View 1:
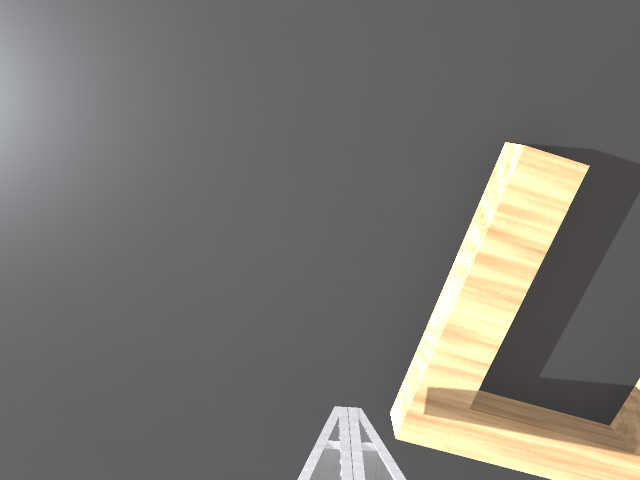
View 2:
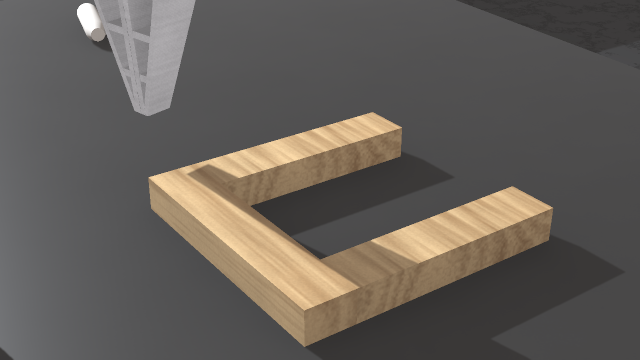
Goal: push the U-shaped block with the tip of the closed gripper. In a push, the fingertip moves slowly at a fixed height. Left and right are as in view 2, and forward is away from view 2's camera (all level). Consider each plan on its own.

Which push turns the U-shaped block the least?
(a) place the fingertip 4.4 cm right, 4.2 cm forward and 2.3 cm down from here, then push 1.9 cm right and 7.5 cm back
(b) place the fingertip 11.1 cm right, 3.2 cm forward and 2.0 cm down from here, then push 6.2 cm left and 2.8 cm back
(a)

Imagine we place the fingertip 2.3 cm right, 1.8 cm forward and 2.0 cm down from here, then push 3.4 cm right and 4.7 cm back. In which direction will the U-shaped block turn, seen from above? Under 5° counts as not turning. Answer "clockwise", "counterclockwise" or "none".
none

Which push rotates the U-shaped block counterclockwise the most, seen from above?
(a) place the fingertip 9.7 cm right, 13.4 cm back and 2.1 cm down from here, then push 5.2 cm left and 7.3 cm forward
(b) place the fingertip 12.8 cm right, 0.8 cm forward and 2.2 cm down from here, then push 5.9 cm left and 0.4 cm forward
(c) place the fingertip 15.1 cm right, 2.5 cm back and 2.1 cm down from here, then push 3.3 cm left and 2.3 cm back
(b)

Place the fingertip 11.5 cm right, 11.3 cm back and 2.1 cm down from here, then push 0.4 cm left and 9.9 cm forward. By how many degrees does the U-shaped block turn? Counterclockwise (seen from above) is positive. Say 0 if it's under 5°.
36

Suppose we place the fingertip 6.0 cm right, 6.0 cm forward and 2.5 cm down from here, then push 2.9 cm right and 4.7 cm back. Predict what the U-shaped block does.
It slides, and turns clockwise by about 10° (seen from above).

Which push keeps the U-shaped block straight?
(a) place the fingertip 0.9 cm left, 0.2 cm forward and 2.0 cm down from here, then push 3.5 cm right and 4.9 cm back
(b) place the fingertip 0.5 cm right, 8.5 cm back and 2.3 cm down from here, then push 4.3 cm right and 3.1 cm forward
(b)

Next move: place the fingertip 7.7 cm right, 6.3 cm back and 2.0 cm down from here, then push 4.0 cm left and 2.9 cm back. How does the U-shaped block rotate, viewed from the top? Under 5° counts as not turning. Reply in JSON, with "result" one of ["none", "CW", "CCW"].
{"result": "CW"}

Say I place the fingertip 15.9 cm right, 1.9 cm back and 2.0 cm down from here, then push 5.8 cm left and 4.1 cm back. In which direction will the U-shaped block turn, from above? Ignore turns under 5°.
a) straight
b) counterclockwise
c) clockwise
c

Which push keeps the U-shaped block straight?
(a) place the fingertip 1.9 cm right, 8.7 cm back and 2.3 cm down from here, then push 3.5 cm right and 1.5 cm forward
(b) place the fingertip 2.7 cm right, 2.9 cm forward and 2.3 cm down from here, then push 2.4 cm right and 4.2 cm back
(b)

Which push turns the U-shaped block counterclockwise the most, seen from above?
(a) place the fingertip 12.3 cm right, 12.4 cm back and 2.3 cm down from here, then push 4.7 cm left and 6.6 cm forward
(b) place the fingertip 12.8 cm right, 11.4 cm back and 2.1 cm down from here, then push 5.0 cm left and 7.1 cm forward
(b)
